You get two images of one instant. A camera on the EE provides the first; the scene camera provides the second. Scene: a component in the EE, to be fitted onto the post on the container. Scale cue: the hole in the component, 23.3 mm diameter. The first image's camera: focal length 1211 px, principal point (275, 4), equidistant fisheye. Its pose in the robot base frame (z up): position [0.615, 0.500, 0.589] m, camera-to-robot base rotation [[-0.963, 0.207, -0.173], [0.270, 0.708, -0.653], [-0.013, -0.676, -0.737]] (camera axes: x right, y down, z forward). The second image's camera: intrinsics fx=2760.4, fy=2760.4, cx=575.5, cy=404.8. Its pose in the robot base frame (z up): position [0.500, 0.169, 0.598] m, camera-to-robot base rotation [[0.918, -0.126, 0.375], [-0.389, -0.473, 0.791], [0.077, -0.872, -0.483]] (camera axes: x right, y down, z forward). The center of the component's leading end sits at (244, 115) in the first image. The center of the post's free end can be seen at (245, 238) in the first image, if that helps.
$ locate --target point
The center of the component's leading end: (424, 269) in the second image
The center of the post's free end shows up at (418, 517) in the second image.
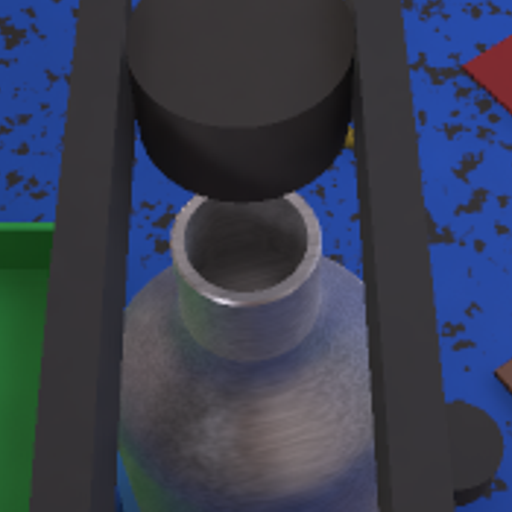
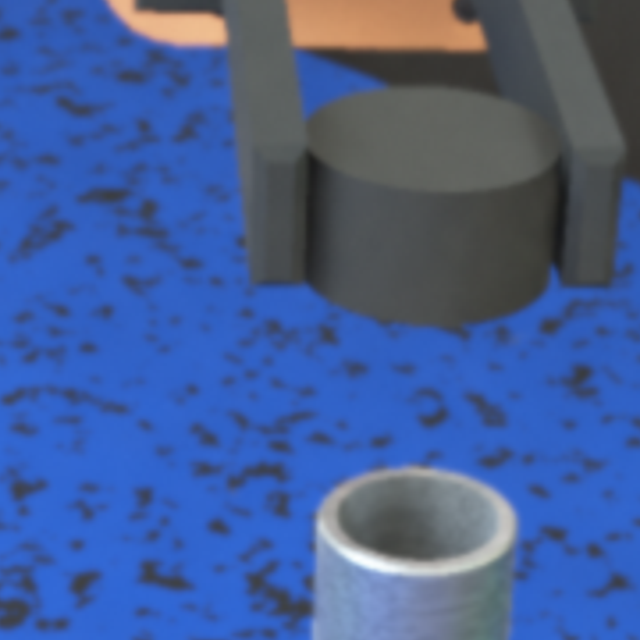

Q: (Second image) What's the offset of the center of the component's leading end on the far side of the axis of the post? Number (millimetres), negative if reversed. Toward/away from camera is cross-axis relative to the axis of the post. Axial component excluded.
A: 0
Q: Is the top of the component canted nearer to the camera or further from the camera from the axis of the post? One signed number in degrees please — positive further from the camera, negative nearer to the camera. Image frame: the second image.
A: 0
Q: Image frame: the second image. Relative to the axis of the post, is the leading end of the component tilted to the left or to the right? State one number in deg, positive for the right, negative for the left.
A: 0
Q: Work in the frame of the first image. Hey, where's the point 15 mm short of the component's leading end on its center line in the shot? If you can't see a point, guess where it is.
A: (239, 36)
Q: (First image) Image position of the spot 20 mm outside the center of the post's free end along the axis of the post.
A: (240, 158)
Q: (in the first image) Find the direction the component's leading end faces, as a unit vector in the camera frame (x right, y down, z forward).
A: [0.01, 0.68, 0.74]
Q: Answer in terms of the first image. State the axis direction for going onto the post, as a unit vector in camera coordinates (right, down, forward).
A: [0.01, 0.68, 0.74]
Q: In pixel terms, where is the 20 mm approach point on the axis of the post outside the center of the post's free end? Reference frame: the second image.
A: (427, 357)
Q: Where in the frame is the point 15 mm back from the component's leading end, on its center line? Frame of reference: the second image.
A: (432, 138)
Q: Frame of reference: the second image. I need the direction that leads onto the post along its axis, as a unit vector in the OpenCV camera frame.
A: [-0.08, 0.87, 0.48]
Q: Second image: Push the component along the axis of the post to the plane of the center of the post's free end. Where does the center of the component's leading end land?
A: (410, 514)
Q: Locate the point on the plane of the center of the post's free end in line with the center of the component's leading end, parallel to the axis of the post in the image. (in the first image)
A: (251, 240)
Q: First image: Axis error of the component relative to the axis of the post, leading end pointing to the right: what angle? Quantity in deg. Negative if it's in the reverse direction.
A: 0
